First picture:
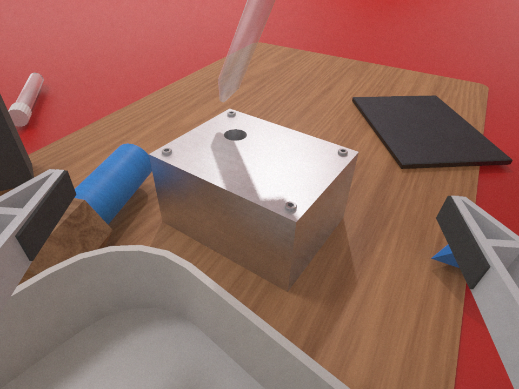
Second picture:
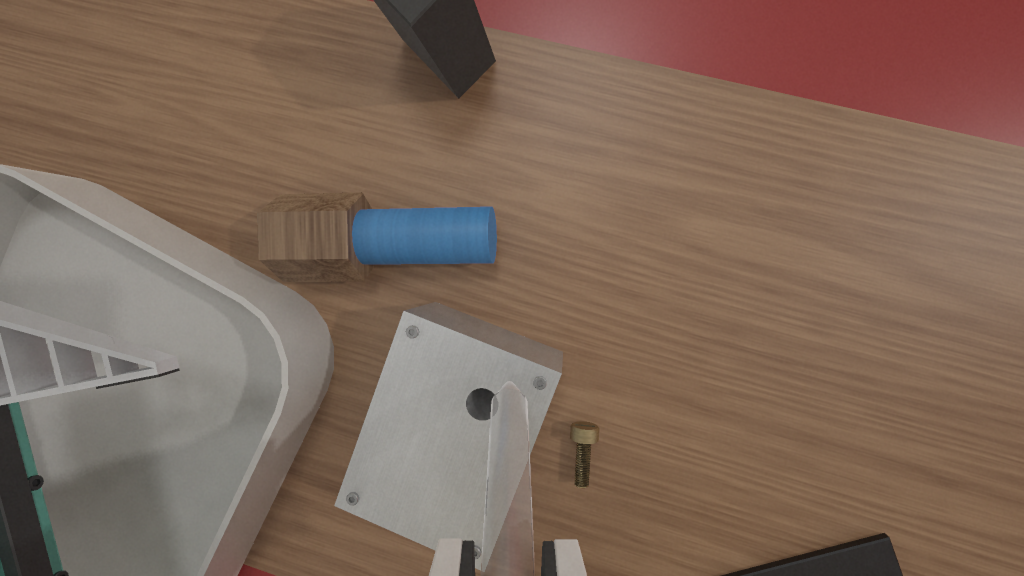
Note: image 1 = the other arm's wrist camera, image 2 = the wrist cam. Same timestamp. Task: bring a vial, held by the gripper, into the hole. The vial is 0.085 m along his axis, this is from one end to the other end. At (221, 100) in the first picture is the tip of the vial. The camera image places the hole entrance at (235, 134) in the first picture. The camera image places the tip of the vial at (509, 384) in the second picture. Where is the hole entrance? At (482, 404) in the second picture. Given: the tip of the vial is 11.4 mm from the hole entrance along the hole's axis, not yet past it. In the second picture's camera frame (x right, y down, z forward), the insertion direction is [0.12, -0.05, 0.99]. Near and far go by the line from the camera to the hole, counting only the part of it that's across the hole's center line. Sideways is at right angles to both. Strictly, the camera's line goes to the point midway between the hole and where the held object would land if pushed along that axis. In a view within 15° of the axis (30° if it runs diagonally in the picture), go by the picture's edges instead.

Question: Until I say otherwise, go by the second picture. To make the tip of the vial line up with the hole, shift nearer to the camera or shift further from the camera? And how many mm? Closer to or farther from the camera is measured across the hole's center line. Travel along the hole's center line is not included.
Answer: 14 mm further
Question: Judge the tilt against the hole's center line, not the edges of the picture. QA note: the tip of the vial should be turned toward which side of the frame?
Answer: Right
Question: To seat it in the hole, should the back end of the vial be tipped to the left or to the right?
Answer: left
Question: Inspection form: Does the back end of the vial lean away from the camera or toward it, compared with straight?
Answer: The back end leans 16° away from the camera.
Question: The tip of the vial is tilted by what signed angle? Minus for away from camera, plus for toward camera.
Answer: +16°
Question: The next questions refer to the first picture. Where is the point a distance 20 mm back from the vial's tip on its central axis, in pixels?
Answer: (237, 62)
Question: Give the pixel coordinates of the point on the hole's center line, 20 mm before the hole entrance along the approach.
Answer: (234, 94)
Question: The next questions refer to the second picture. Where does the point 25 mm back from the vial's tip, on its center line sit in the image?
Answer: (509, 440)
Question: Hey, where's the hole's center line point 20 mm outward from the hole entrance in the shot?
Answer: (470, 423)
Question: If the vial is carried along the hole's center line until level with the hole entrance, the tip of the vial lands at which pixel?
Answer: (513, 376)
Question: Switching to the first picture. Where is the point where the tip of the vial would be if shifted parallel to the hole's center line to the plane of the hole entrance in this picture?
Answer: (222, 122)
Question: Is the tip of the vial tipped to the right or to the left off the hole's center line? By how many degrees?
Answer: 22 degrees left
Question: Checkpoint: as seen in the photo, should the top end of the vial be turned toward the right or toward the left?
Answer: left
